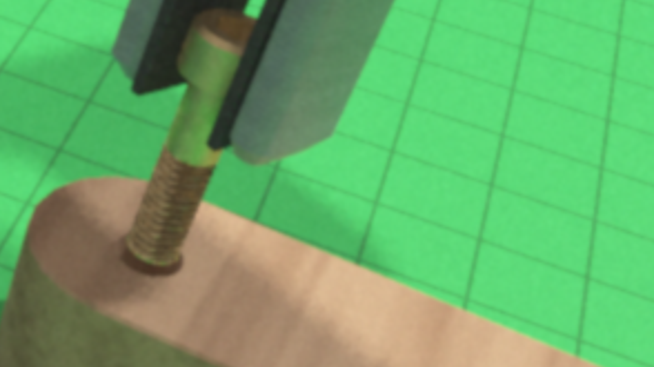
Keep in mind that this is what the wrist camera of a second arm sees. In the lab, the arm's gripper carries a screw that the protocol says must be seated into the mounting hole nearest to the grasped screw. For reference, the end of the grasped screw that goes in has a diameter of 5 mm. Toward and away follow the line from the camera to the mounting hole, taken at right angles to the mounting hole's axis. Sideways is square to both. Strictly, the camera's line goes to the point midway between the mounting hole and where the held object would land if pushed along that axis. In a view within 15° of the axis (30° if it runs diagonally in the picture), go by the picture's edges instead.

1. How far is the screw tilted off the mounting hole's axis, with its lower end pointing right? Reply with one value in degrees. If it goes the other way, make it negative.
-2
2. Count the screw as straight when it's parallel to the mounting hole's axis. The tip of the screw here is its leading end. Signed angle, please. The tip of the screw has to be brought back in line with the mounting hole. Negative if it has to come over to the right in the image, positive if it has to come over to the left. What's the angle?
-2°
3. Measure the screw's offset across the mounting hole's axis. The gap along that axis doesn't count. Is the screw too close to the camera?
Yes.
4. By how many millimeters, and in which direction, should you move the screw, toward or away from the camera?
4.3 mm away from the camera
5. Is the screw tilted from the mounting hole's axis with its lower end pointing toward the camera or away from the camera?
toward
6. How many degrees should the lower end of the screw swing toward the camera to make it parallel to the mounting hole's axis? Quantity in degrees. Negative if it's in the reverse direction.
-6
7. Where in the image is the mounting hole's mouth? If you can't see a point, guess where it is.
[149, 254]
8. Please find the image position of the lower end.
[151, 248]
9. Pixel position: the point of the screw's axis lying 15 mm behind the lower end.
[206, 112]
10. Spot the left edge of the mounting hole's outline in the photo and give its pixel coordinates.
[116, 242]
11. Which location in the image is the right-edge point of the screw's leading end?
[177, 258]
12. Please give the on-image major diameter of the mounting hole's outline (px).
71
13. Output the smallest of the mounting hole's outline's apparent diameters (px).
42
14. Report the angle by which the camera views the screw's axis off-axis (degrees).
58
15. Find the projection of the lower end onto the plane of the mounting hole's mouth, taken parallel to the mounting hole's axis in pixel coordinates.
[140, 281]
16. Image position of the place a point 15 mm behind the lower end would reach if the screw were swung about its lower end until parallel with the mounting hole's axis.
[197, 118]
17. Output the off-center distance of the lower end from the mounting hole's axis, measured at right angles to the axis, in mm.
4.3
